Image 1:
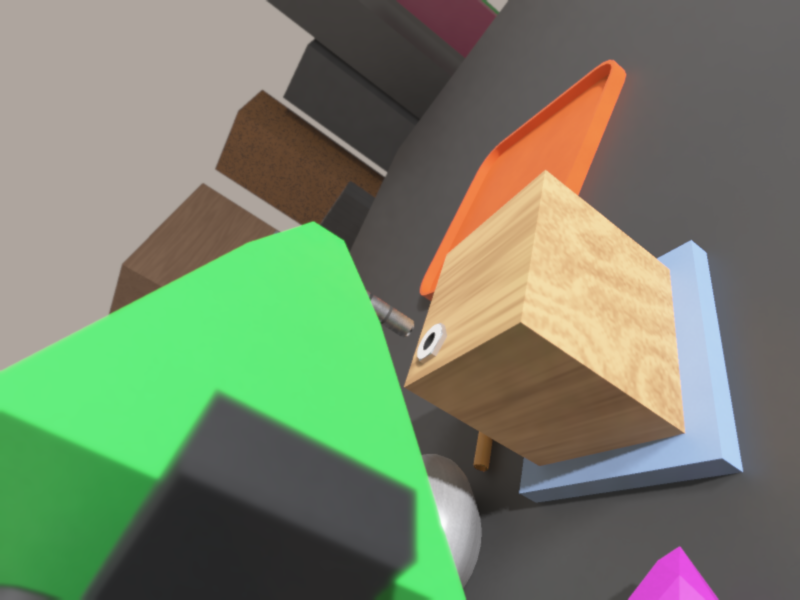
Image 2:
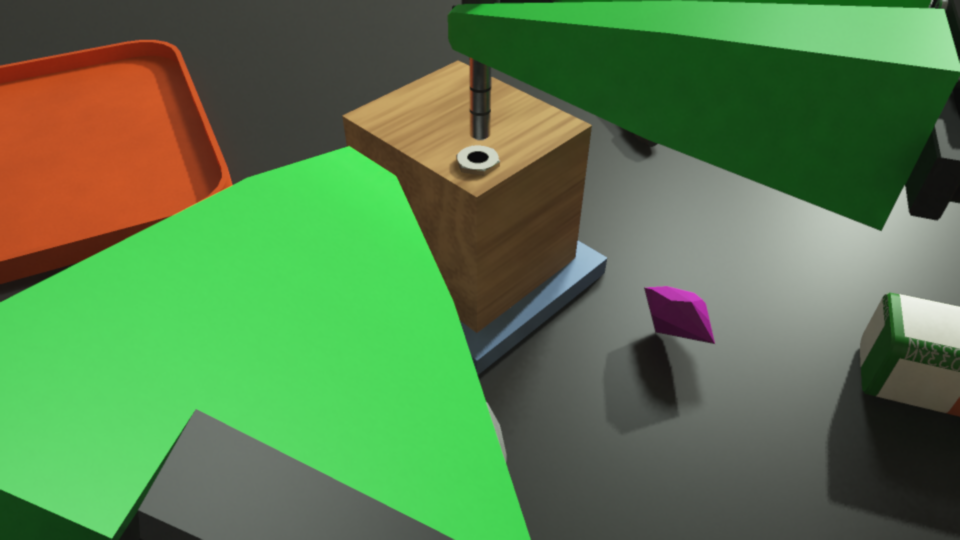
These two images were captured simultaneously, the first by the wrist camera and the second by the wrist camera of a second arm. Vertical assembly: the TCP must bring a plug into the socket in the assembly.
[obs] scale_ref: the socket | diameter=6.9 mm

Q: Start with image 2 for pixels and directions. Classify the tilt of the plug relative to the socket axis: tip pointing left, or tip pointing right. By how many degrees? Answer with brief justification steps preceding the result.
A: Tip at (480, 136)
20 mm back along its center line: (480, 76)
If it were straight, that would be at (480, 77)
The difference has a component of 0.1 px right
At about 3.49 px/mm, that's 0.1 / 3.49 = 0.0 mm
Its back end leans asin(0.0 / 20) = 0° that way
Final answer: 0°

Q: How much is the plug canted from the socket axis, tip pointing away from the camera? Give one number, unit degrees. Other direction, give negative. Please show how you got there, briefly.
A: If it were straight, the plug would be seen about 57° from end-on
It's seen about 58° from end-on
Its back end leans 58 - 57 = 1° away from the camera, so its tip points toward the camera
Final answer: -1

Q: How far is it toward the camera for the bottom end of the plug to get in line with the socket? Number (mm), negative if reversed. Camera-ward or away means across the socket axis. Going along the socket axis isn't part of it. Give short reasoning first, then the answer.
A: Image 2: tip at (480, 136), socket at (477, 157)
Image 1: tip at (409, 330), socket at (429, 341)
Let g be the gap along the axis, d the offset away from image 2's camera, and s the offset to the right in image 2
s ≈ 0.7 mm
In image 2 it looks 6.2 mm out along the axis: 0.82 g + 0.57 d = 6.2
In image 1 it looks 0.3 mm across the axis (down is positive): -0.99 d + 0.15 s = 0.3
Solving: g = 7.7 mm, d = -0.2 mm
Final answer: -0.2
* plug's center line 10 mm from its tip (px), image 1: (384, 313)
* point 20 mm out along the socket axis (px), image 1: (378, 309)
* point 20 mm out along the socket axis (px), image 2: (477, 100)
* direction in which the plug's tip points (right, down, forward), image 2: [-0.01, 0.74, 0.68]
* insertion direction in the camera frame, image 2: [0.00, 0.73, 0.69]
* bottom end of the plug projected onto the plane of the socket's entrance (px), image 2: (480, 157)
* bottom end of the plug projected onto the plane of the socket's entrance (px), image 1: (429, 342)
